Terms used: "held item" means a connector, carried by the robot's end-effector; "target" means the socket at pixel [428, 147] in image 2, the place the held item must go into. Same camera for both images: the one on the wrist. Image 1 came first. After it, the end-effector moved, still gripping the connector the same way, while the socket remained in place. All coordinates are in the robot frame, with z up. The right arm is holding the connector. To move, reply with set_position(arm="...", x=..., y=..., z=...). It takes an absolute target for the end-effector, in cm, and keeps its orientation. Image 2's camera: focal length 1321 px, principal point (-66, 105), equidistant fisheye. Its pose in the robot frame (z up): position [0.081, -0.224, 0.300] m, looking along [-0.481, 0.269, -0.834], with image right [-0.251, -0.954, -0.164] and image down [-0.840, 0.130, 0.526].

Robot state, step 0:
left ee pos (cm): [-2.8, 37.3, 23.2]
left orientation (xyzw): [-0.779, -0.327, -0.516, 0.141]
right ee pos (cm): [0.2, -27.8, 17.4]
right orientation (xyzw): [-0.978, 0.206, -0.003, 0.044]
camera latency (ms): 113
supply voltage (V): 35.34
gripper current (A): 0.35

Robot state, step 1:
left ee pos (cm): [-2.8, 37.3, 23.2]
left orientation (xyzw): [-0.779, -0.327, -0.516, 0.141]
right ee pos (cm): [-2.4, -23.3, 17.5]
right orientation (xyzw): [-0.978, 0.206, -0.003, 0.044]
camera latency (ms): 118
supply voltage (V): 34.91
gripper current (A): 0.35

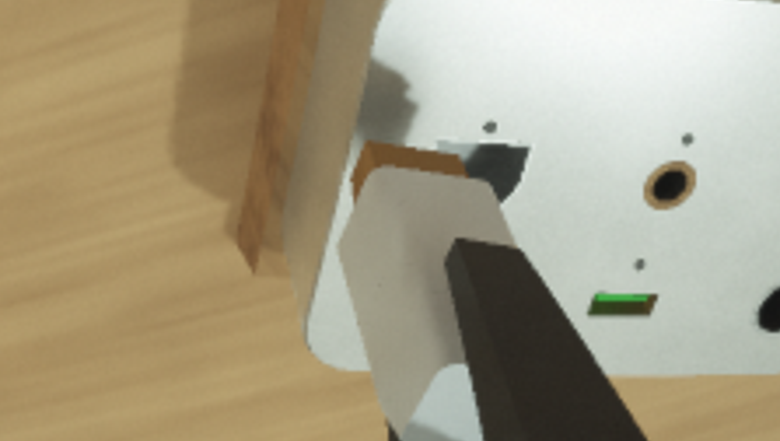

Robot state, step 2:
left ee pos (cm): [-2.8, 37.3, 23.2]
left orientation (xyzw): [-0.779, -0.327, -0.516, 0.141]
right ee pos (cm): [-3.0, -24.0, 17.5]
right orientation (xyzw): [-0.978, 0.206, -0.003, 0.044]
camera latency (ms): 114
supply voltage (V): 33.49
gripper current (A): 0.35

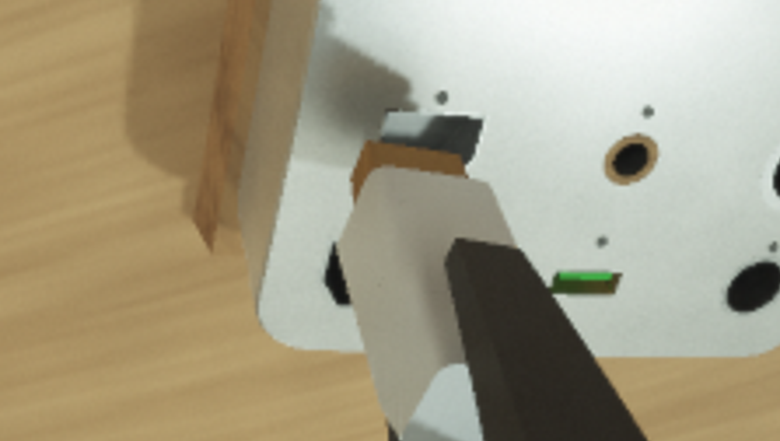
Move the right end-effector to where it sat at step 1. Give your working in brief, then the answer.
Now at [-3.0, -24.0, 17.5]
Move by [0.6, 0.7, 0.0]
x: -3.0 + 0.6 = -2.4
y: -24.0 + 0.7 = -23.3
z: 17.5 + 0.0 = 17.5
=> set_position(arm="right", x=-2.4, y=-23.3, z=17.5)
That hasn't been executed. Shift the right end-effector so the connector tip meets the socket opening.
set_position(arm="right", x=-3.2, y=-24.5, z=16.6)
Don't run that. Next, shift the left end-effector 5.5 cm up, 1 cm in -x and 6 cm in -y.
set_position(arm="left", x=-3.8, y=31.3, z=28.7)
